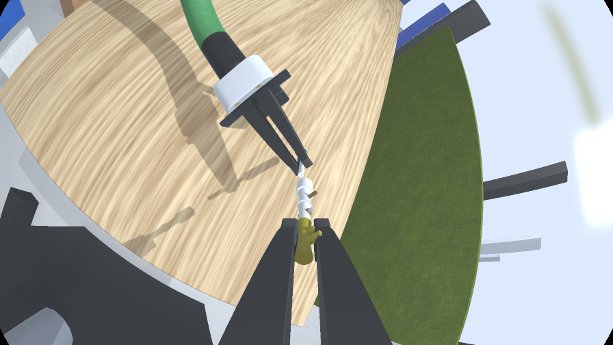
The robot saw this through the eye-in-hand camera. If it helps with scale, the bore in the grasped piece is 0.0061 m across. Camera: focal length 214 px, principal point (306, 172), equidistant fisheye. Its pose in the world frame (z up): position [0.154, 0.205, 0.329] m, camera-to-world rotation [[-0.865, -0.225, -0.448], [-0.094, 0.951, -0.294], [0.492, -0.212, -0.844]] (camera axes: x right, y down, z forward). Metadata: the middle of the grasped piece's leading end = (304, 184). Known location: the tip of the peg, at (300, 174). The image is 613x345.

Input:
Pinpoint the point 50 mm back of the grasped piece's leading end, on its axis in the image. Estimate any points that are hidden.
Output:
(304, 211)
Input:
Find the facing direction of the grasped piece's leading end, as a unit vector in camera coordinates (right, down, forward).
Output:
[0.00, -0.29, 0.96]
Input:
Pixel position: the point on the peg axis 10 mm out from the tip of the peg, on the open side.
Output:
(300, 177)
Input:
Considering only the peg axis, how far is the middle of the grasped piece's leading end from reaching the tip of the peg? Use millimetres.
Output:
Can't tell exactly at this size: probably 19 to 41 mm. A closer look would help.
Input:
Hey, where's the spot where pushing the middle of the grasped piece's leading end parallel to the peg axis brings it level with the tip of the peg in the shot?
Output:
(304, 175)
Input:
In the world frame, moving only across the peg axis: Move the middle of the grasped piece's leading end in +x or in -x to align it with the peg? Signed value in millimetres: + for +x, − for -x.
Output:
3.5
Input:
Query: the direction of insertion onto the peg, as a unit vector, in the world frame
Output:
[-0.37, -0.54, -0.75]
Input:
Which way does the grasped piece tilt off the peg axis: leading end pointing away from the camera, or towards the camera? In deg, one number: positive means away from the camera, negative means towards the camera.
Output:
-1
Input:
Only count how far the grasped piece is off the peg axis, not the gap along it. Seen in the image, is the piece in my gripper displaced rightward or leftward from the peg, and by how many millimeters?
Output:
Rightward, 3.9 mm
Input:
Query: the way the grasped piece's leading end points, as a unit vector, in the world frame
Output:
[-0.36, -0.55, -0.75]
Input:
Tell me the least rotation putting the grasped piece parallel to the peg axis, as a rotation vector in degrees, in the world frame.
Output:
[1, 0, 0]
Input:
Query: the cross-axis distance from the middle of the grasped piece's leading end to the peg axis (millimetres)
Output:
3.9 mm
